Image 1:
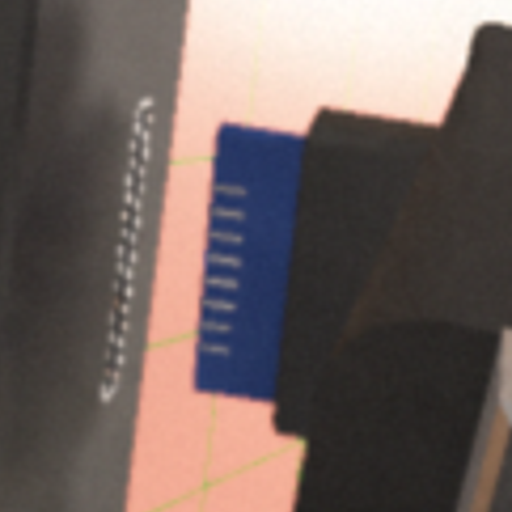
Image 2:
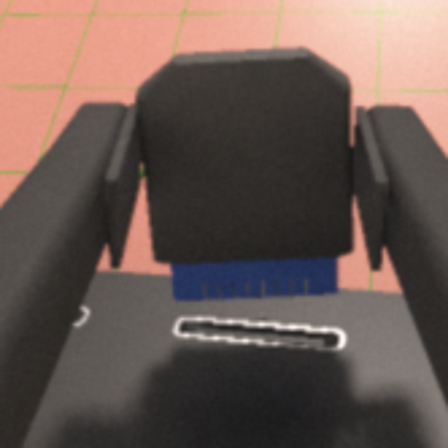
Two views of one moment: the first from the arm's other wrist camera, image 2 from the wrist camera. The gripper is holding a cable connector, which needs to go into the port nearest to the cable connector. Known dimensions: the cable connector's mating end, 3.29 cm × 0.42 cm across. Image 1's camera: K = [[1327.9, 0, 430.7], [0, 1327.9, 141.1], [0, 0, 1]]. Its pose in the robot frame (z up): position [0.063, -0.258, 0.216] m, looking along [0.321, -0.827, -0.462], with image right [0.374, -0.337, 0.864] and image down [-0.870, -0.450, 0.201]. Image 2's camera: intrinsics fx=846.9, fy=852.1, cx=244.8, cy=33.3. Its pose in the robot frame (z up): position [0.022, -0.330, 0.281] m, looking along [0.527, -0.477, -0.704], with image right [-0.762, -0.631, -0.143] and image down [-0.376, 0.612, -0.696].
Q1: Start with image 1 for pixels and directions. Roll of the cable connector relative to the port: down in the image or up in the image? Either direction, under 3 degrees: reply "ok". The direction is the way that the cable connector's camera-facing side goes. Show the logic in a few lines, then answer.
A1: Across its leading end, its midline runs from [194, 386] to [218, 123]
Matched to the port, that would run from [188, 397] to [225, 117]
So it's rolled about 11° down in the image
So: down
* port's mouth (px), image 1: [126, 250]
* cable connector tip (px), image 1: [206, 259]
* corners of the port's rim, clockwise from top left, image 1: [139, 107], [150, 102], [115, 385], [103, 398]
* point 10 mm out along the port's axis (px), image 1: [214, 264]
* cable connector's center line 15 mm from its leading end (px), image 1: [336, 280]
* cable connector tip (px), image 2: [256, 292]
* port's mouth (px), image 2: [258, 333]
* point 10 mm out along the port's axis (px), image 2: [255, 290]
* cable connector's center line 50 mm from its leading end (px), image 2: [241, 56]
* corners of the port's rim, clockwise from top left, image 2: [181, 318], [342, 332], [340, 348], [175, 333]
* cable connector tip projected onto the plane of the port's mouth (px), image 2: [258, 329]
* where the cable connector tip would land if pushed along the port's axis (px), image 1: [129, 247]
